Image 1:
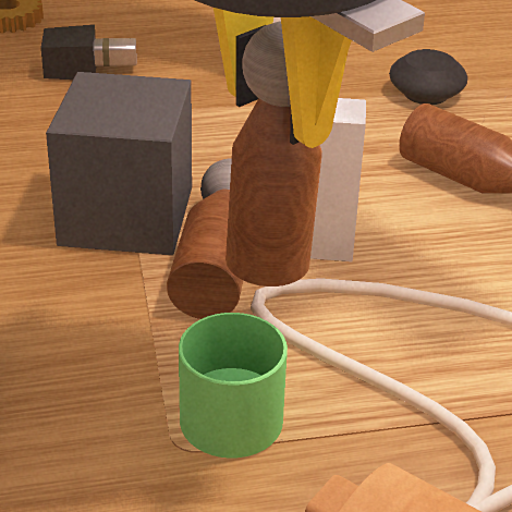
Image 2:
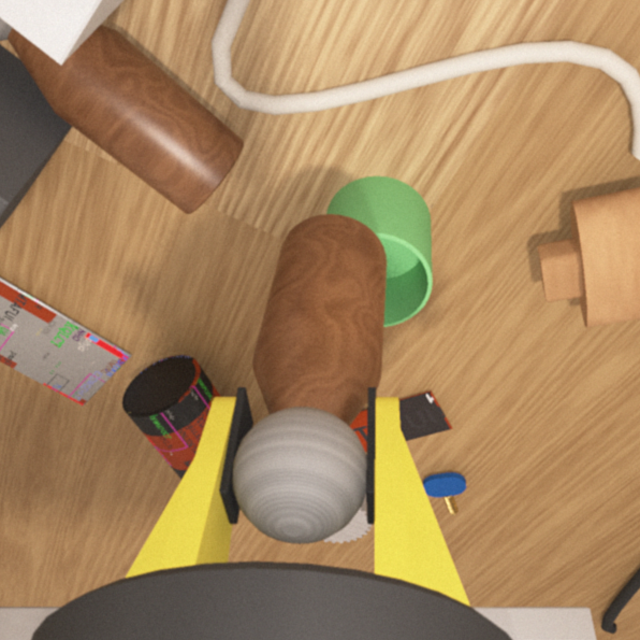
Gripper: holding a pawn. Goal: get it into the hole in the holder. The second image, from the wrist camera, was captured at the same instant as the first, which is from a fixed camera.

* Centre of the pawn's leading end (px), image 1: [267, 262]
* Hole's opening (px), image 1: [232, 346]
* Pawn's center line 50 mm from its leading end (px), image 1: [278, 129]
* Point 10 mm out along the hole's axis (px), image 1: [233, 322]
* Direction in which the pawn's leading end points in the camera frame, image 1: [-0.07, 0.83, 0.55]
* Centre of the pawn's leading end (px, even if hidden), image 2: [333, 260]
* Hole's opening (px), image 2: [373, 283]
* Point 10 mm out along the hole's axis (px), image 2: [371, 304]
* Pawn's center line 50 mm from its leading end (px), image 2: [313, 392]
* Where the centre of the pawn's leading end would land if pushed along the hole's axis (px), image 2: [339, 221]
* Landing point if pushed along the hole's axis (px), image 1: [265, 306]
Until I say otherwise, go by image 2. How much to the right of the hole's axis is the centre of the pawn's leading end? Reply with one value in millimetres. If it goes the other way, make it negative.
-11.8
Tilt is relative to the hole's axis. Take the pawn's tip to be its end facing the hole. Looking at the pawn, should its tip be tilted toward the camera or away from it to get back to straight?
toward
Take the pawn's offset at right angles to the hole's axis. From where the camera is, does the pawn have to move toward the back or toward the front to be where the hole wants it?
back
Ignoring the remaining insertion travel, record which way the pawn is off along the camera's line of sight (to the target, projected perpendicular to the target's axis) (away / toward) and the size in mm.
Toward, 20.2 mm
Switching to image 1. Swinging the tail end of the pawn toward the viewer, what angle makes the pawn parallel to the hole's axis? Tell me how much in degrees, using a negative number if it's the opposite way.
1
